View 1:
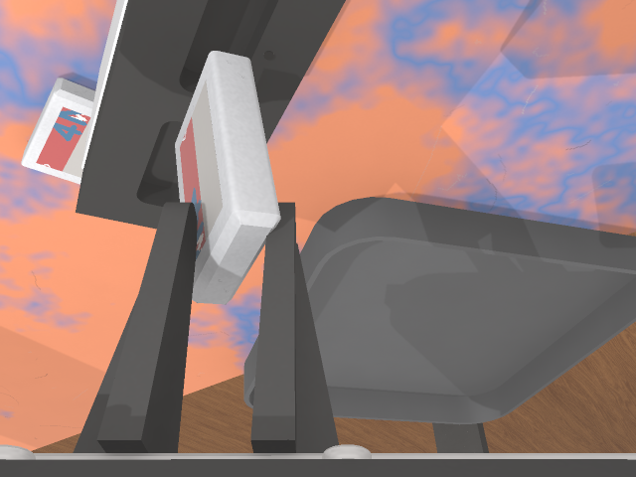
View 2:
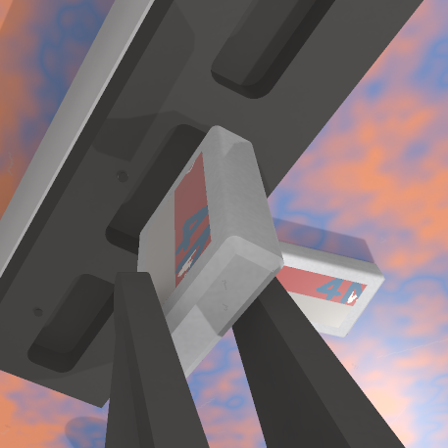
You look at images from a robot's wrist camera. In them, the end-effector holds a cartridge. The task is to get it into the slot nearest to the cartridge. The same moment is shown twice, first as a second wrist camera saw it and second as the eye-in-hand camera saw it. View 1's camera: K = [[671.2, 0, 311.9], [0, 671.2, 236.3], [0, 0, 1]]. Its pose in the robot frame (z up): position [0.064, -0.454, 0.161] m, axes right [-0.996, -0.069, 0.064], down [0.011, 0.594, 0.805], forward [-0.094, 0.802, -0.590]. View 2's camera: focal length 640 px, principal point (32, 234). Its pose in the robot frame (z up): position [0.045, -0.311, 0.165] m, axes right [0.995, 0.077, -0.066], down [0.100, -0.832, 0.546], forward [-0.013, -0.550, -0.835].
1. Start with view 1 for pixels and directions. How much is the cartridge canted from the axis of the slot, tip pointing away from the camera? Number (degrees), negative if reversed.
-1
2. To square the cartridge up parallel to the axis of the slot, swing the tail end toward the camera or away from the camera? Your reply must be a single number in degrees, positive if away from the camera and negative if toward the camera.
-1
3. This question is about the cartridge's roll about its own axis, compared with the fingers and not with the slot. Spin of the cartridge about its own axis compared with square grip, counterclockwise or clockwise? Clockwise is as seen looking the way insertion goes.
clockwise
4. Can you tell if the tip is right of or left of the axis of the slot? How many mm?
left, 2.8 mm
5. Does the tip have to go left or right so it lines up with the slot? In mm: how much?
right, 2.8 mm
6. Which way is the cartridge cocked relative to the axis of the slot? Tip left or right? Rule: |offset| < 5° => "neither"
left
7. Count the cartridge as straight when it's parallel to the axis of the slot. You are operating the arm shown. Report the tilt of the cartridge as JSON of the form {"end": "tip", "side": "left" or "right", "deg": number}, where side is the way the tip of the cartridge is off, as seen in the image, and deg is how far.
{"end": "tip", "side": "left", "deg": 7}
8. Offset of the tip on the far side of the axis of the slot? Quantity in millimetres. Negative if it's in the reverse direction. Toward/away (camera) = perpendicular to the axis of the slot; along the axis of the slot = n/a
6.9
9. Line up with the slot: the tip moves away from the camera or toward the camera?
toward
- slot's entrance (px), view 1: (226, 41)
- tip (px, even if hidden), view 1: (210, 100)
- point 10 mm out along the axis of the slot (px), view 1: (225, 75)
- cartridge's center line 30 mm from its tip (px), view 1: (226, 224)
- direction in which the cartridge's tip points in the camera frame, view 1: [-0.18, -0.81, 0.56]
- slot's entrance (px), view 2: (162, 194)
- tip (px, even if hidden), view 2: (192, 189)
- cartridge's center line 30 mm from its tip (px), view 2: (199, 286)
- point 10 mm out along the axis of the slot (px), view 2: (167, 221)
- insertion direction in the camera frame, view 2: [0.07, -0.55, 0.84]
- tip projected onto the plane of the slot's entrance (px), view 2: (185, 165)
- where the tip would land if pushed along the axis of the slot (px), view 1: (211, 68)
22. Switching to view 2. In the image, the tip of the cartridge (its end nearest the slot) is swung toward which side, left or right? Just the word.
right
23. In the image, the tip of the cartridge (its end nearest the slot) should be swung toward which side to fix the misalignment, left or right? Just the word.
left
